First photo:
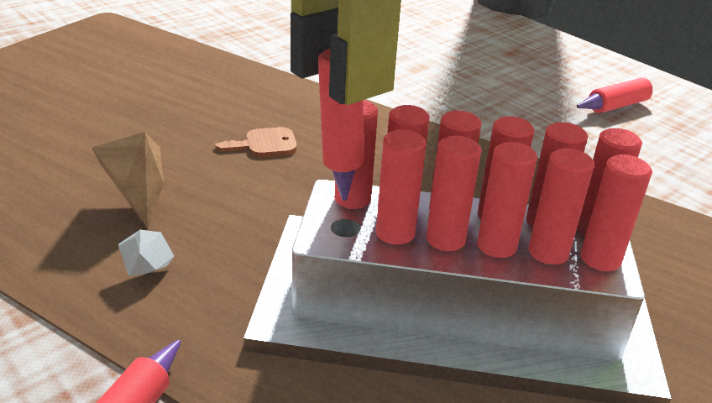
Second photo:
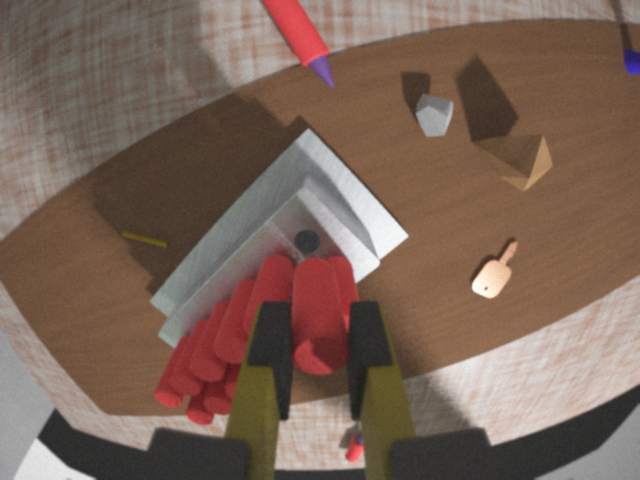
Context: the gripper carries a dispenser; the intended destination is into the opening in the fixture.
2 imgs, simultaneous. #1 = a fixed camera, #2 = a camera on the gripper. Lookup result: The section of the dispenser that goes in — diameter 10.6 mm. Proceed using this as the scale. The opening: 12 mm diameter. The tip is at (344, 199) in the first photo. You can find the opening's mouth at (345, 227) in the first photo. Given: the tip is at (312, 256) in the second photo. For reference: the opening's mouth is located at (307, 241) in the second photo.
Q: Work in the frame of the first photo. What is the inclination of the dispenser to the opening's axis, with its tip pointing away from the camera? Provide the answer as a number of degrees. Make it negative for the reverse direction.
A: -1
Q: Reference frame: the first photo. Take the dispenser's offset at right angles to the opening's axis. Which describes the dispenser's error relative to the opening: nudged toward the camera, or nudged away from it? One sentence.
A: It's nudged away from the camera.
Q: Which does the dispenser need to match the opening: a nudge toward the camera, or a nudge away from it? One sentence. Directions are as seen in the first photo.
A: It needs a nudge toward the camera.
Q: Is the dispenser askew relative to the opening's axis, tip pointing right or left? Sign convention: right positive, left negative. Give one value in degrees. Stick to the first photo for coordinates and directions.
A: 4
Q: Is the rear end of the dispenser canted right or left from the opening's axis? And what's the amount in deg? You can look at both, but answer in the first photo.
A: 4 degrees left
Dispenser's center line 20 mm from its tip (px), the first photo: (343, 154)
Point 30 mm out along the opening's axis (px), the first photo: (348, 164)
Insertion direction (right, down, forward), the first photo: [-0.05, 0.82, 0.57]
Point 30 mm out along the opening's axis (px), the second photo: (304, 276)
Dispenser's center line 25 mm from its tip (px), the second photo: (315, 286)
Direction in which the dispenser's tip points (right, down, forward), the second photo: [-0.06, -0.38, 0.92]
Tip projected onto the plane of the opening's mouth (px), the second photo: (313, 243)
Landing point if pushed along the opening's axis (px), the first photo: (343, 223)
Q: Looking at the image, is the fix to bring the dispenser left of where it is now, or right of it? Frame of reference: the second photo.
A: The fix is to bring it left.
